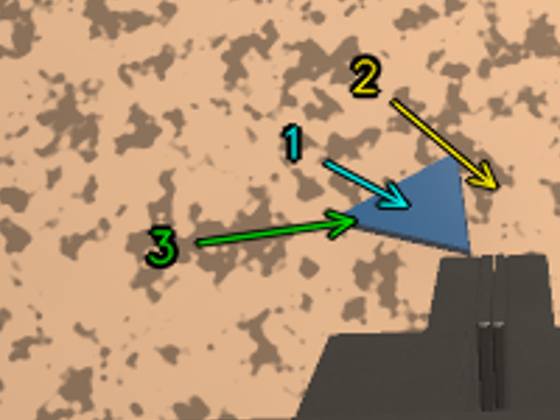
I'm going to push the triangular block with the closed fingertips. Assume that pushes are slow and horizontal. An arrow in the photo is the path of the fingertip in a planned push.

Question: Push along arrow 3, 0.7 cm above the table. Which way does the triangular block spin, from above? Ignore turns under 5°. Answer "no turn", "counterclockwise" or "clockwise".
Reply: no turn
